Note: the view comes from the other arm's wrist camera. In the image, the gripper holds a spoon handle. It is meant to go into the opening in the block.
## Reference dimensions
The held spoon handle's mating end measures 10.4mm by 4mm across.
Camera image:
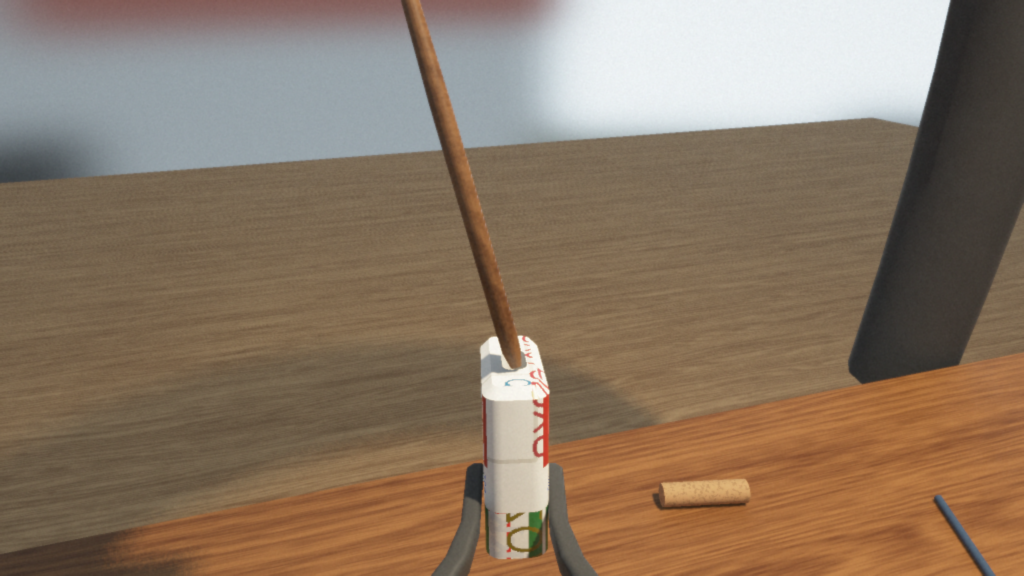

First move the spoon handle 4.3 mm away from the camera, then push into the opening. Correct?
No. Tilt the spoon handle's tail end 15° right and 4° towards the camera, pivoting on its leading end. Then make that move, and slide it straight in.
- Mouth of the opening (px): (513, 359)
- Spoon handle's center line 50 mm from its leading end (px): (447, 127)
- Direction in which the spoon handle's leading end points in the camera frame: [0.27, 0.95, 0.17]
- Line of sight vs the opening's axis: 68°
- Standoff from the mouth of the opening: 0.8 mm
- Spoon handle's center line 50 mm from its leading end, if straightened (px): (513, 117)
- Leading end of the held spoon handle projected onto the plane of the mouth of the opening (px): (515, 367)
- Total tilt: 16°
